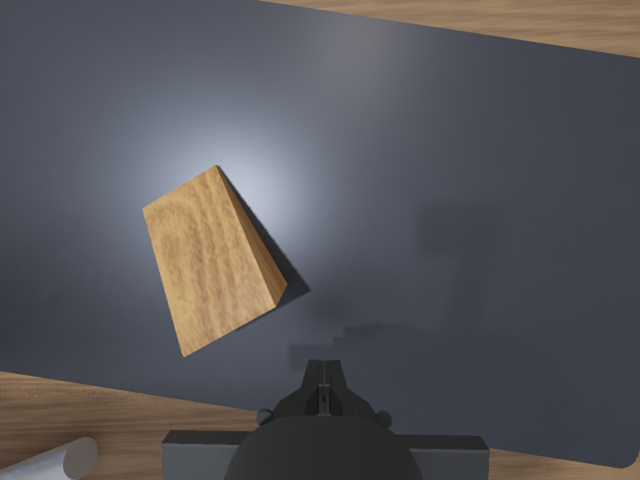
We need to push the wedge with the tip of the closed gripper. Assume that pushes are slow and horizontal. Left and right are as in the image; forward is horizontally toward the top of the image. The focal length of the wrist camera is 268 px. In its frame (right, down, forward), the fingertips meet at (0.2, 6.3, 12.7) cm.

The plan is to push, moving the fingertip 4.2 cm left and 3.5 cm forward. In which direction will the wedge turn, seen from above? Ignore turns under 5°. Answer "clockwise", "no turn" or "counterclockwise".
no turn
